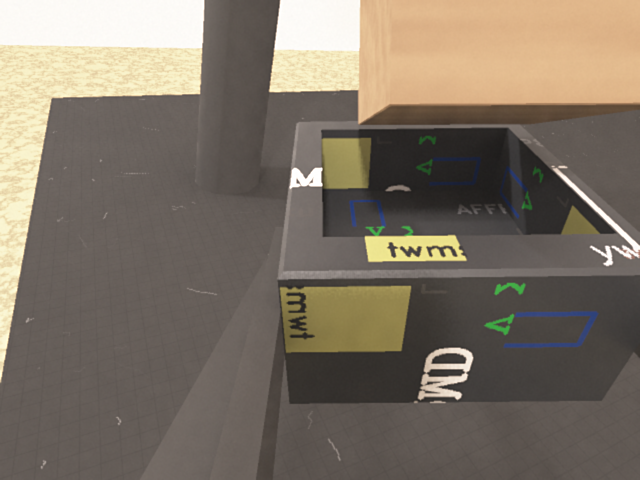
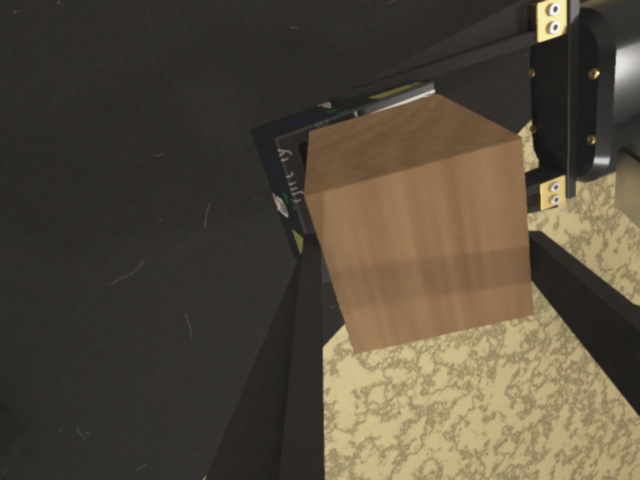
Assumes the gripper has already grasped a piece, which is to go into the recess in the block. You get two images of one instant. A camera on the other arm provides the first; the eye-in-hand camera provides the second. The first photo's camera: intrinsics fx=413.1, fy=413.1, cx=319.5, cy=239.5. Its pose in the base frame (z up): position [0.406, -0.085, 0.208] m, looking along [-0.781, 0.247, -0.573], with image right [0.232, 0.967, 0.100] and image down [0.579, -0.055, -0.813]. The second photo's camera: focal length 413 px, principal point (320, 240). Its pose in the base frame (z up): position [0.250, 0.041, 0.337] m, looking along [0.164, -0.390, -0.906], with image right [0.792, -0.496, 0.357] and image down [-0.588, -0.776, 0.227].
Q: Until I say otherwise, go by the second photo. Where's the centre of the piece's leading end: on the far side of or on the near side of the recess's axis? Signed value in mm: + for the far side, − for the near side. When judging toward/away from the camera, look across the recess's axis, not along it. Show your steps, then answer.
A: The second photo: leading end at (386, 173), recess at (373, 184)
The first photo: leading end at (479, 117), recess at (435, 169)
Let g be the gap along the axis, d the offset away from the second photo's camera, and s the offset downward in the second photo
s ≈ -6.7 mm
In the second photo it looks 3.3 mm out along the axis: 0.55 g + 0.84 d + 0.03 s = 3.3
In the first photo it looks 13.7 mm out along the axis: 0.9 g - 0.4 d + 0.16 s = 13.7
Solving: g = 14.1 mm, d = -5.1 mm
Answer: -5.1

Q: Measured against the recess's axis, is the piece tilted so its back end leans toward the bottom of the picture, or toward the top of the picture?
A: down

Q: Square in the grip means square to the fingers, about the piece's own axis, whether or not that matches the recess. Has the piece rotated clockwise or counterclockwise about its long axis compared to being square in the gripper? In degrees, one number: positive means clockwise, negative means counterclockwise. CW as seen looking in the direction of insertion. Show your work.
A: Across its leading end, its midline runs from (326, 189) to (447, 157)
Square in the fingers, that would run from (324, 174) to (447, 172)
So it's rolled about 15° counterclockwise
Answer: -15

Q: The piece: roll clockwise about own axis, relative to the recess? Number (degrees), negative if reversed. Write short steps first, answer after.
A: Across its leading end, its midline runs from (326, 189) to (447, 157)
Matched to the recess, that would run from (326, 189) to (447, 158)
So it's rolled about 1° counterclockwise
Answer: -1

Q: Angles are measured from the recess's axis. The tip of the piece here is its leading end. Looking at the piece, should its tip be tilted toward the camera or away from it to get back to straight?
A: toward
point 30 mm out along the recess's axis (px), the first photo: (456, 47)
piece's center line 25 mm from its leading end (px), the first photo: (486, 5)
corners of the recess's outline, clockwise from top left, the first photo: (321, 129), (507, 127), (617, 233), (322, 237)
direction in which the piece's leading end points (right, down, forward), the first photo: [0.01, 0.98, 0.21]
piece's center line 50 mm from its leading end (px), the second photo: (408, 220)
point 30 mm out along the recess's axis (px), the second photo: (410, 200)
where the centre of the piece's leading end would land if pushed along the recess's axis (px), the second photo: (369, 168)
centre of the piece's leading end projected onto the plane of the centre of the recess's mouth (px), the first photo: (467, 169)

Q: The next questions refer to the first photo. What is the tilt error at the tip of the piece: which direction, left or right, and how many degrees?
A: Right, 7°

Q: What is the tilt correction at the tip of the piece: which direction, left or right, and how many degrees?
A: Left, 7°
